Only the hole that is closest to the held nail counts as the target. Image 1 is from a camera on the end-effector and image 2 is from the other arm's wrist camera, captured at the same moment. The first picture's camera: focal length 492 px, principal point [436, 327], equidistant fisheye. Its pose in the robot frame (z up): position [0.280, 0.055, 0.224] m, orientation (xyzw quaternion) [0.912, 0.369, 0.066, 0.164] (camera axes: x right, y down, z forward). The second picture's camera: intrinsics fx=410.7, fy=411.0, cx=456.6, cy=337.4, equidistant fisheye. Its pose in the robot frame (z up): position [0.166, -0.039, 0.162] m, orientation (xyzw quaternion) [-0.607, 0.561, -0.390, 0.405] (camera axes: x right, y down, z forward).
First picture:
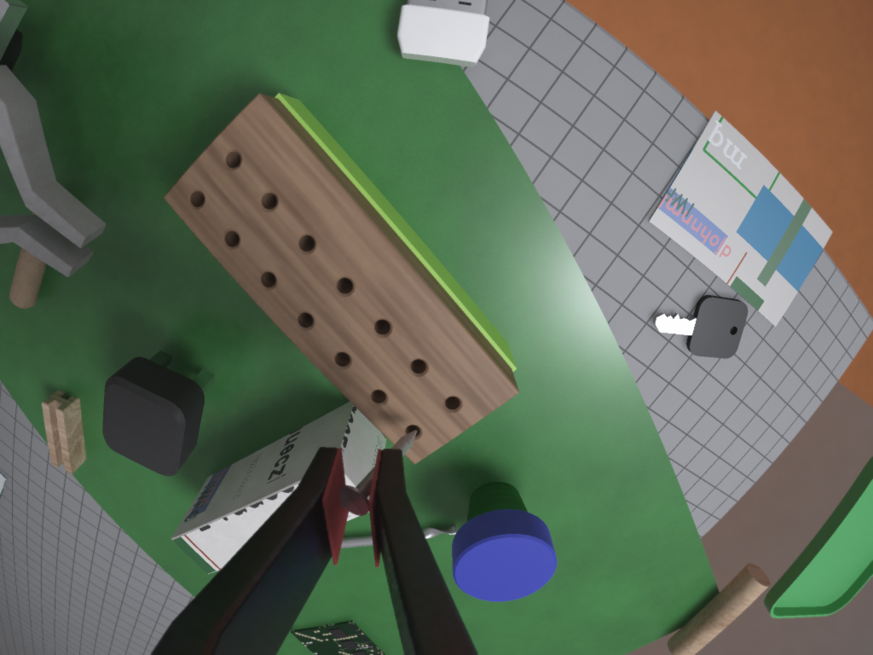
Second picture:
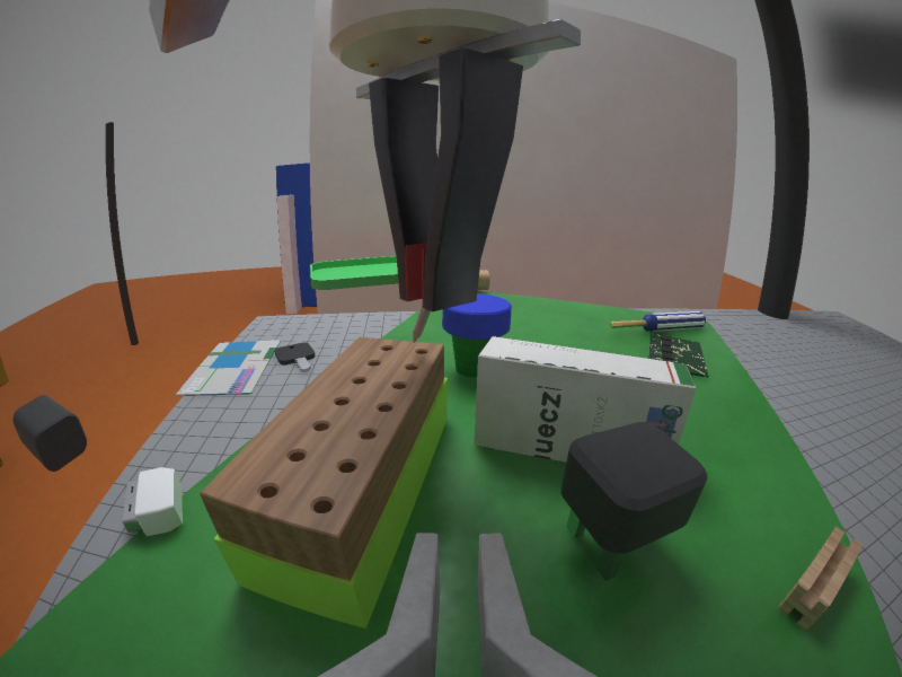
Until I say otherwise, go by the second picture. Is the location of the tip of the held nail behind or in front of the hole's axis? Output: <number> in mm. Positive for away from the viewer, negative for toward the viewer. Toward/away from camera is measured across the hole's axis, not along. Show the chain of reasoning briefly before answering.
The second picture: tip at [413, 342], hole at [421, 351]
The first picture: tip at [415, 431], hole at [412, 432]
Let g be the gap along the axis, d the offset away from the second picture's camera, and s the offset to the right in the second picture
s ≈ -3.5 mm
In the second picture it looks 3.8 mm out along the axis: 0.92 g + 0.4 d = 3.8
In the first picture it looks 1.0 mm across the axis (right is positive): 0.87 d - 0.49 s = 1.0
Solving: g = 4.5 mm, d = -0.8 mm
Answer: -0.8

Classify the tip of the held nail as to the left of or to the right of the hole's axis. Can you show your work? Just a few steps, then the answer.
Tip at [413, 342], hole at [421, 351]
Gap along the axis ≈ 4.6 mm
Pushed straight in, it lands at [413, 352]
Its miss has a component of 7.9 px to the left
Scale that way ≈ 2.22 px/mm
Offset = 7.9 / 2.22 = 3.6 mm
Answer: left

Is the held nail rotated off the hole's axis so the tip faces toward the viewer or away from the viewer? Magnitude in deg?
20 degrees away

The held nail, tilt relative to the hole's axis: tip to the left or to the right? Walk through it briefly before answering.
Tip at [413, 342]
10 mm back along its center line: [419, 325]
If it were straight, that would be at [413, 321]
The difference has a component of 6.5 px to the right
At about 2.31 px/mm, that's 6.5 / 2.31 = 2.8 mm
Its rear end leans asin(2.8 / 10) = 16° that way, so its tip points to the left
Answer: left
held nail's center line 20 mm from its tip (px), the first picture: [383, 467]
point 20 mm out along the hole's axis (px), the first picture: [409, 469]
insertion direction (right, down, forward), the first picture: [0.00, -0.35, 0.94]
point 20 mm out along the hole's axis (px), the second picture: [421, 308]
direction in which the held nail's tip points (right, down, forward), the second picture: [-0.33, 0.73, 0.60]
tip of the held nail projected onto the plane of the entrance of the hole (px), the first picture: [416, 423]
